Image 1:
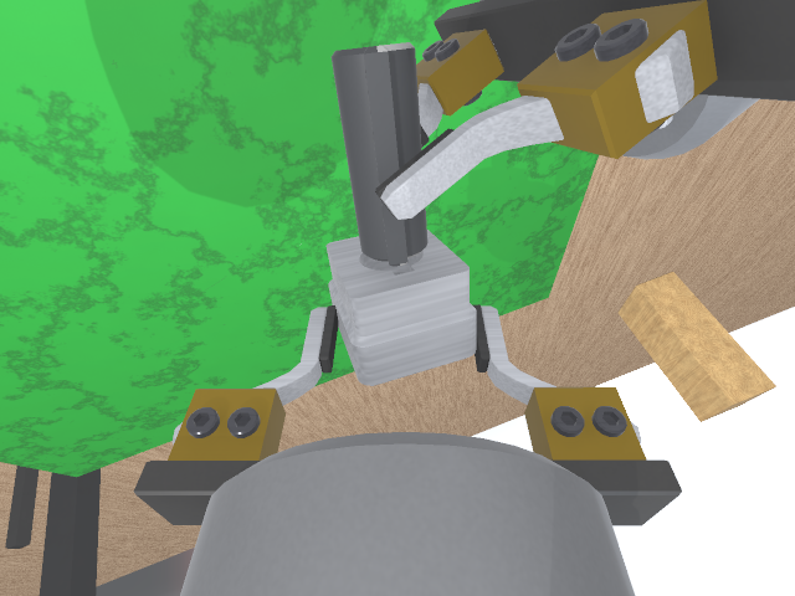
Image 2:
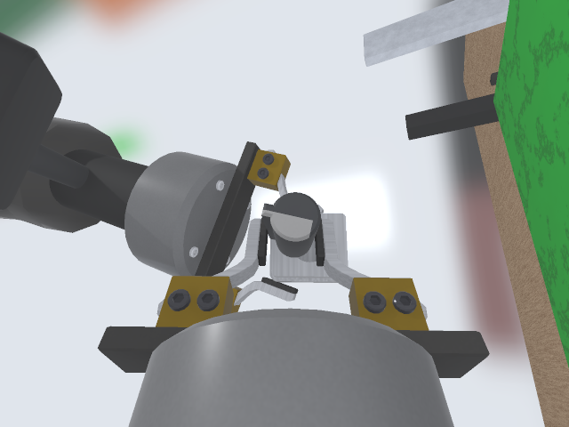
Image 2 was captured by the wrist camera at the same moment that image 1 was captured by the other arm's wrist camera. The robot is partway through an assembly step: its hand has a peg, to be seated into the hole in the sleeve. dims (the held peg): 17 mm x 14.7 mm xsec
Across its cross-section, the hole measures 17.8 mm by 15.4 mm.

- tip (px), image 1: (394, 248)
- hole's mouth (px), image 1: (391, 255)
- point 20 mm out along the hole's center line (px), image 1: (381, 171)
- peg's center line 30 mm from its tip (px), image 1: (378, 98)
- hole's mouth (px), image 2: (309, 243)
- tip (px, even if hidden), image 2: (294, 239)
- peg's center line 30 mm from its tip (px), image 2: (295, 222)
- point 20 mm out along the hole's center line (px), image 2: (312, 234)
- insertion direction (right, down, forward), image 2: [0.02, 0.27, 0.96]
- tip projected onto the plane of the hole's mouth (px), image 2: (294, 241)
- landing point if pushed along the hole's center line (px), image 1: (396, 267)
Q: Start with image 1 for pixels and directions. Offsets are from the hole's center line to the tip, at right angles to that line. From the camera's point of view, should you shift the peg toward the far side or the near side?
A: The far side
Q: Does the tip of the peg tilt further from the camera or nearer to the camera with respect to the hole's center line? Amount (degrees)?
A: 0°
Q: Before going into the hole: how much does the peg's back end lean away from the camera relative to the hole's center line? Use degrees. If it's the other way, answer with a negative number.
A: 0
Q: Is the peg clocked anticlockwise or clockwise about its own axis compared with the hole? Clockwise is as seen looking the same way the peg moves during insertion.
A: clockwise
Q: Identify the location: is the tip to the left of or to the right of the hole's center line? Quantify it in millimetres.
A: right, 1.0 mm
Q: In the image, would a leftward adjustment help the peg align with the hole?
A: Yes
